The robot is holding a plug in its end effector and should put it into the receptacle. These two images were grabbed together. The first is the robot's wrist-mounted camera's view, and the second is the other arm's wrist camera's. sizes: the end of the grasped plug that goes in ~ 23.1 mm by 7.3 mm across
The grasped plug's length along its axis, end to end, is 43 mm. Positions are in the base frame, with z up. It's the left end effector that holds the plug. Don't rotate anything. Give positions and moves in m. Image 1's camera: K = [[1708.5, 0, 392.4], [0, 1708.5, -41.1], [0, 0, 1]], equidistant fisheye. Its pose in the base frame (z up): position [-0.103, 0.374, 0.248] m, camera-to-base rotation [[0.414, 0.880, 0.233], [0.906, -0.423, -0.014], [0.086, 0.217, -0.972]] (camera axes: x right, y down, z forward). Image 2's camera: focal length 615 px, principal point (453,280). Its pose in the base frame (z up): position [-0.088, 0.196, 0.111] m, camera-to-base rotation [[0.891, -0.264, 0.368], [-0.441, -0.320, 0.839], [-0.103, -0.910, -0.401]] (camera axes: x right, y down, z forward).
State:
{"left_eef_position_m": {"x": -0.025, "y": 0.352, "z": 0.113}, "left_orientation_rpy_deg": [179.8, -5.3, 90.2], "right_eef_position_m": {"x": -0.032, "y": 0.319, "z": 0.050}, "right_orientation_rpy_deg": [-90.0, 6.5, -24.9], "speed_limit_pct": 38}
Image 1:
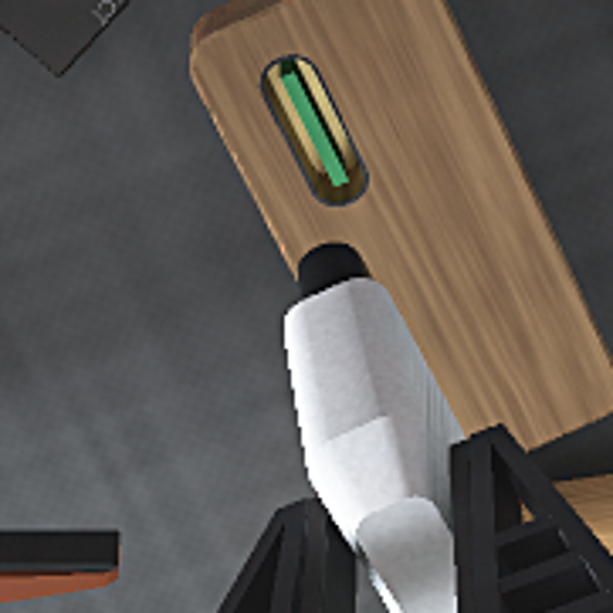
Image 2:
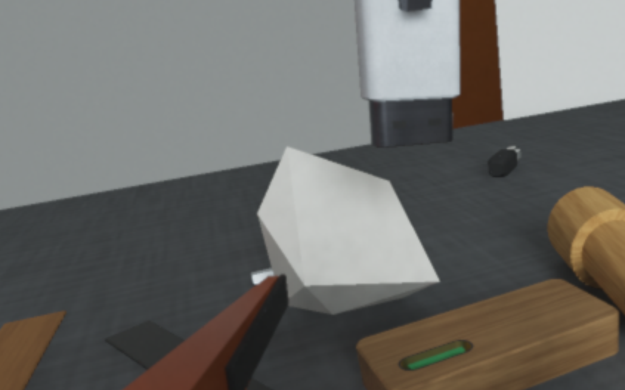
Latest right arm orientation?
[-90.0, 6.5, -24.9]
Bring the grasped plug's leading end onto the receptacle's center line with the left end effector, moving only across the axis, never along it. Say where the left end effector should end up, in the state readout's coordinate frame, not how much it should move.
{"x": -0.027, "y": 0.350, "z": 0.113}
